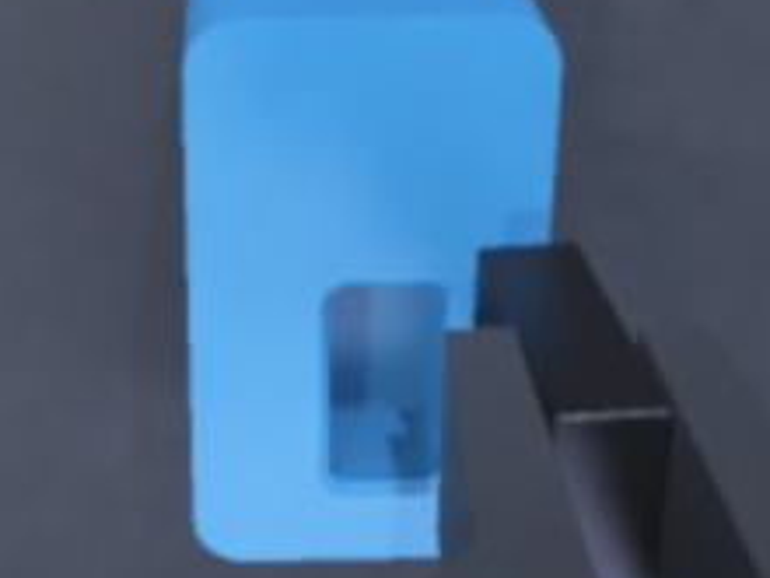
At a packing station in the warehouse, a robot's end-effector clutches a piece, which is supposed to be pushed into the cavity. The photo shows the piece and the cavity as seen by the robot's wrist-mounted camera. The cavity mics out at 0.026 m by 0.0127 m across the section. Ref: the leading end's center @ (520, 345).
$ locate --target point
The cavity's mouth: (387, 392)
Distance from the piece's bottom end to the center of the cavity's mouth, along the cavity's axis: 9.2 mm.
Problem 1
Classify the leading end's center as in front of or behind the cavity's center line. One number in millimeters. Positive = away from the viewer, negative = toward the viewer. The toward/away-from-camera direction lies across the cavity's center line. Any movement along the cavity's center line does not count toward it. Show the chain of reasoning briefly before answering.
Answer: Leading end at (520, 345), cavity at (387, 392)
Gap along the axis ≈ 9.2 mm
Pushed straight in, it lands at (502, 291)
Its miss has a component of 72.8 px toward the viewer
Scale that way ≈ 7.76 px/mm
Offset = 72.8 / 7.76 = 9.4 mm
=> -9.4
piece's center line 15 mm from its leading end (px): (566, 449)
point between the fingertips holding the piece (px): (568, 432)
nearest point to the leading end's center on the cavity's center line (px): (398, 451)
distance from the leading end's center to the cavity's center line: 17.4 mm
